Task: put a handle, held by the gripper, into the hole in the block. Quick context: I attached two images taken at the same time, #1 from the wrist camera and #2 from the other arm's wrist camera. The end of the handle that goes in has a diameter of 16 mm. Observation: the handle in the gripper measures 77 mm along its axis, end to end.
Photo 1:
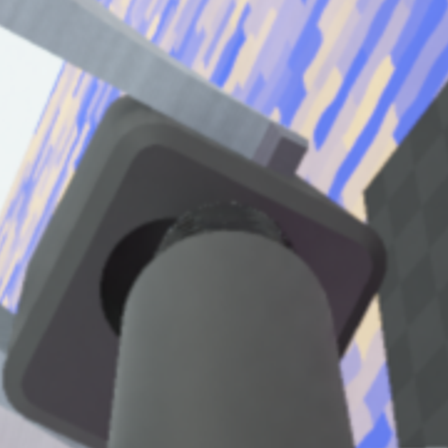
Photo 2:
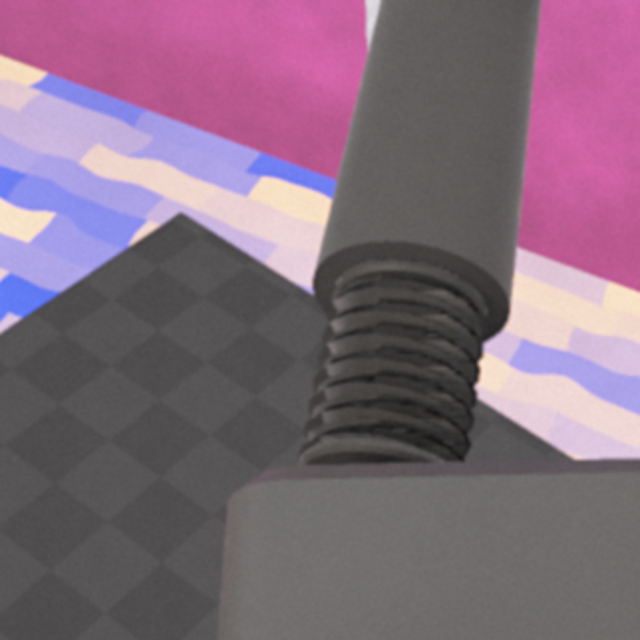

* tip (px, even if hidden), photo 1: [225, 269]
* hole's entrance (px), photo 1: [172, 289]
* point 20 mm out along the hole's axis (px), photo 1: [185, 329]
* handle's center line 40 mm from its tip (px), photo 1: [230, 415]
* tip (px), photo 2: [379, 485]
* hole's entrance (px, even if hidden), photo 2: [436, 515]
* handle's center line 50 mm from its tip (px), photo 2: [450, 72]
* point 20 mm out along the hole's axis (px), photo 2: [433, 323]
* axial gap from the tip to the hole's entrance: 4.7 mm
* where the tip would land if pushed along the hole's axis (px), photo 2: [379, 532]
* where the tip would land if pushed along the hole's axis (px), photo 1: [221, 262]
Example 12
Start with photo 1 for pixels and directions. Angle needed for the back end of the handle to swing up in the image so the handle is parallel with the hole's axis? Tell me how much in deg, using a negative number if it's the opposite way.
6.8
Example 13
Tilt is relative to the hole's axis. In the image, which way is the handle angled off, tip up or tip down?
Tip up
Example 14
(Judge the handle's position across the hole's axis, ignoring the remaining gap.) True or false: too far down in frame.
False
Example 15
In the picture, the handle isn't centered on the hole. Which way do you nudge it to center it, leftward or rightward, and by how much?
Leftward, 5.5 mm
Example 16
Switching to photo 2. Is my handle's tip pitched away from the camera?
Yes.
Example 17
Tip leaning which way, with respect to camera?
Away from the camera.
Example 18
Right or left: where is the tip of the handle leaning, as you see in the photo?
left
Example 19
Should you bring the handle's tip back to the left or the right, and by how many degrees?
The right, 8.4°
